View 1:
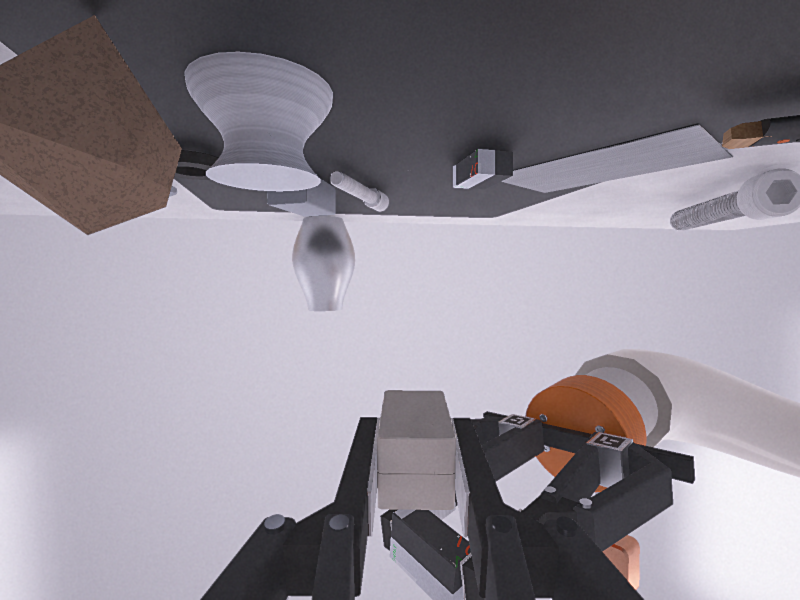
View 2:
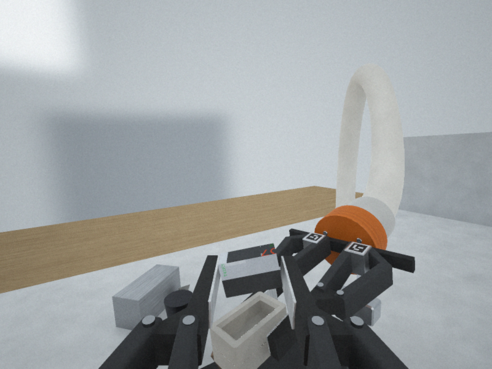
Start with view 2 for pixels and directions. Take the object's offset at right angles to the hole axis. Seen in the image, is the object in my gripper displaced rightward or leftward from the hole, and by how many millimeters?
Rightward, 5 mm
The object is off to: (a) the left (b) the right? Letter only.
b
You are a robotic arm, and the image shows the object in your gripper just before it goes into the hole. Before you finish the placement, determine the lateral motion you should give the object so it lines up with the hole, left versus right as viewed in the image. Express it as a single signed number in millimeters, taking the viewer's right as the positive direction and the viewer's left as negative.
-5 mm
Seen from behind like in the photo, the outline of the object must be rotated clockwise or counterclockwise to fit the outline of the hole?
counterclockwise
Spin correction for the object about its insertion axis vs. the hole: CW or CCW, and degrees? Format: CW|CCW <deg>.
CCW 43
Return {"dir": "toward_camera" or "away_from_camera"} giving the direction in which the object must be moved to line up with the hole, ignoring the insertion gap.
{"dir": "away_from_camera"}
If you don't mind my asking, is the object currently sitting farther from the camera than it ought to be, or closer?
closer
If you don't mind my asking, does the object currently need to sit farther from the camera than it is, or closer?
farther
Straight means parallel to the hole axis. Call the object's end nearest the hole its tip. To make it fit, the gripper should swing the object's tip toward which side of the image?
Left
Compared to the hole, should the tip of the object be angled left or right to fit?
Left.
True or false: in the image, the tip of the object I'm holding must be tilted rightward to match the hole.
False
